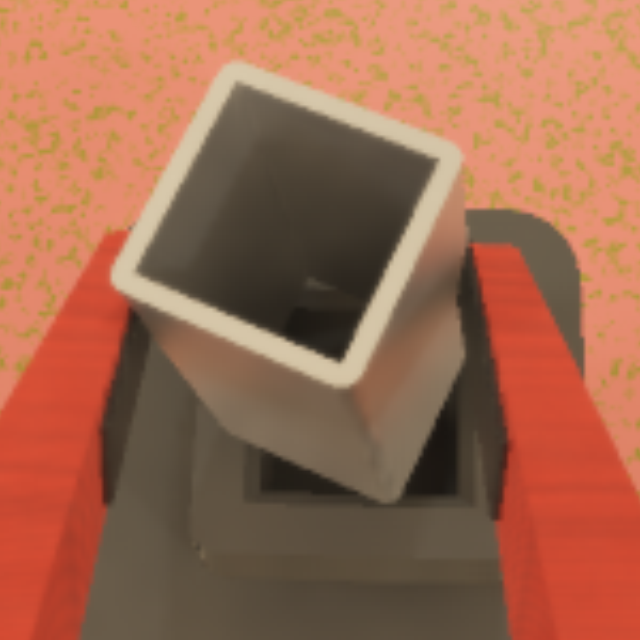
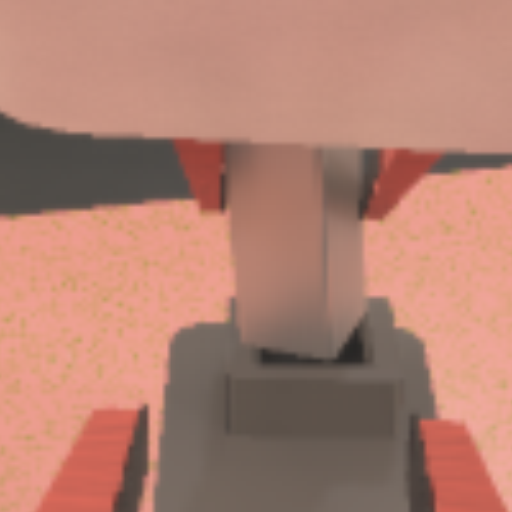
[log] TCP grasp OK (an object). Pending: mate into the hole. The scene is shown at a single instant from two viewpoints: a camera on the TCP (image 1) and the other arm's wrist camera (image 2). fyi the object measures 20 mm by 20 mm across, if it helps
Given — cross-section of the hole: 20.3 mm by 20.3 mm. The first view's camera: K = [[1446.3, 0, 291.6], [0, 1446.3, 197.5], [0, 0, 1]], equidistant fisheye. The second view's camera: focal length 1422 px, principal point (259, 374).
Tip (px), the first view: (347, 380)
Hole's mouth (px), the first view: (362, 395)
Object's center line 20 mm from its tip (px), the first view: (325, 322)
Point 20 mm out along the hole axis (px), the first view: (365, 326)
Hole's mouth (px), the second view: (312, 335)
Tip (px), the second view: (304, 325)
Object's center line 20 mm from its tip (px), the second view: (297, 237)
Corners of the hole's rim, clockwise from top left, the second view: (260, 310), (359, 311), (366, 362), (261, 360)
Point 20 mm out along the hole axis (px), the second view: (316, 244)
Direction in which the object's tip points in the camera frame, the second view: [0.08, 0.81, 0.57]
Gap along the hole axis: 1.7 mm
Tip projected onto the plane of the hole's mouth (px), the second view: (304, 332)
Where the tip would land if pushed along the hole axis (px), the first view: (347, 385)
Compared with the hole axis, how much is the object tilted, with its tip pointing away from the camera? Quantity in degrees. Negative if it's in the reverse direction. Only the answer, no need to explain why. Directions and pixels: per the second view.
4
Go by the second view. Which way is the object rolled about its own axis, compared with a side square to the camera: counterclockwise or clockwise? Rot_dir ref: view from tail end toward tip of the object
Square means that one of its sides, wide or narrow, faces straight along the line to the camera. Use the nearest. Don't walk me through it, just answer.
Clockwise
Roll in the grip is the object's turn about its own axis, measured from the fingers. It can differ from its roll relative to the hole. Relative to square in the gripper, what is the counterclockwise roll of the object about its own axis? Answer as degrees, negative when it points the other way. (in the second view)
-24
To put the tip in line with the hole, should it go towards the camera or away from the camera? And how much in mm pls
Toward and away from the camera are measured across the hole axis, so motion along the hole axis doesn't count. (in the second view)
1.0 mm towards
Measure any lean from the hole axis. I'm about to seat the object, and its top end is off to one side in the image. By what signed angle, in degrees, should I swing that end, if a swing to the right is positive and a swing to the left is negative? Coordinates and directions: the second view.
6°
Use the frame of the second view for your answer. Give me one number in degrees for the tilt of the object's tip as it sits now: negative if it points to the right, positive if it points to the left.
-6°
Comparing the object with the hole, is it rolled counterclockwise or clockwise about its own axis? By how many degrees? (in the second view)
24 deg clockwise
